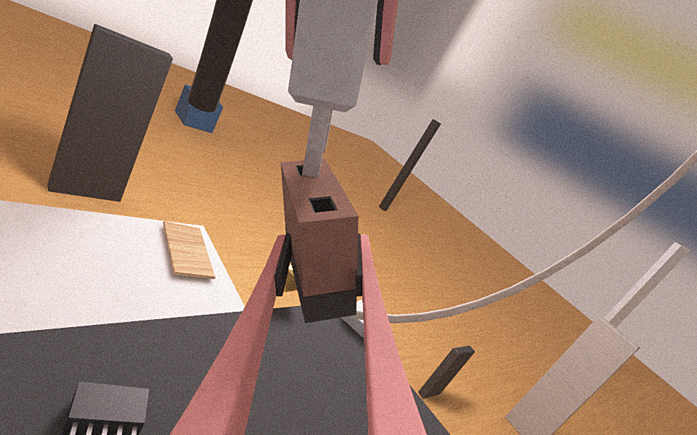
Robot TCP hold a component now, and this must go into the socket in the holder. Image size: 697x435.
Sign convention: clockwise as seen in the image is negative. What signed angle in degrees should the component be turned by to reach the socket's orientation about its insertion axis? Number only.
16

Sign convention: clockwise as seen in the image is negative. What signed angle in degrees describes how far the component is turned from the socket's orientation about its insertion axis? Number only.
-16

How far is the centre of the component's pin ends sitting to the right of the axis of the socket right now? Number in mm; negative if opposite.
0.5

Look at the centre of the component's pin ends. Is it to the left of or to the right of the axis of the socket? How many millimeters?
right, 0.5 mm

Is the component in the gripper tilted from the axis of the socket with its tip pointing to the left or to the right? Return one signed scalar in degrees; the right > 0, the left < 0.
-11

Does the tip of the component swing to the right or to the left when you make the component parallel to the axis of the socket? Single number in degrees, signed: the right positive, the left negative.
11

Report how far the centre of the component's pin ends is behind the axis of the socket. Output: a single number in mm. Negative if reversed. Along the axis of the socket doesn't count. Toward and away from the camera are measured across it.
13.3

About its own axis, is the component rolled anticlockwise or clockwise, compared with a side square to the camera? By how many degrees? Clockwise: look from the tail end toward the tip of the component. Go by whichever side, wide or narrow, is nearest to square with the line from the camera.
clockwise, 3 deg

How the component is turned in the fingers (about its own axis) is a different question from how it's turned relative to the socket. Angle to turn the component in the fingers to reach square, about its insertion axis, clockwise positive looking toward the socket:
+10°

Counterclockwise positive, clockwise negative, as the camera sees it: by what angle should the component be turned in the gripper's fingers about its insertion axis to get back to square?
-10°
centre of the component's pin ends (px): (315,160)
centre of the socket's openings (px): (314,185)
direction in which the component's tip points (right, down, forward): [-0.20, 0.88, 0.43]
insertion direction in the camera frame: [-0.01, 0.88, 0.47]
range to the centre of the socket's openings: 10.8 cm
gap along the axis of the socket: 1.7 mm
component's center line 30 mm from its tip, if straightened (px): (311,45)
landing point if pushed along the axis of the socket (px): (315,166)
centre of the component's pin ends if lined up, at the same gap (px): (314,179)
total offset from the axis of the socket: 13.3 mm
